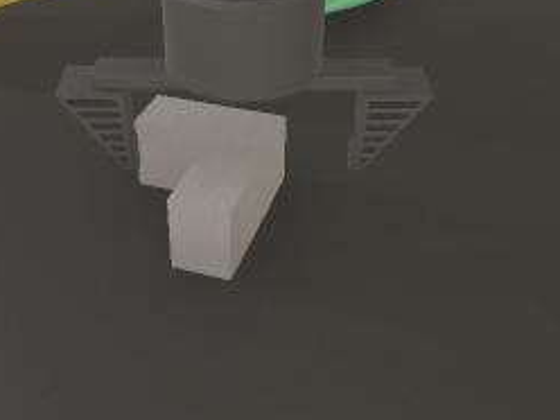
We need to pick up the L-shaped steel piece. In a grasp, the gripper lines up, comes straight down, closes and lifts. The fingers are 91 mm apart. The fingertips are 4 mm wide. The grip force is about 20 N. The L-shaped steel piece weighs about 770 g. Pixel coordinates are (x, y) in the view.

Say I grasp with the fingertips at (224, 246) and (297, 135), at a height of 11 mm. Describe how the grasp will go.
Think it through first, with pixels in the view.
Way in: a finger hits the L-shaped steel piece at (225, 204).
Answer: A finger hits the L-shaped steel piece on the way in.
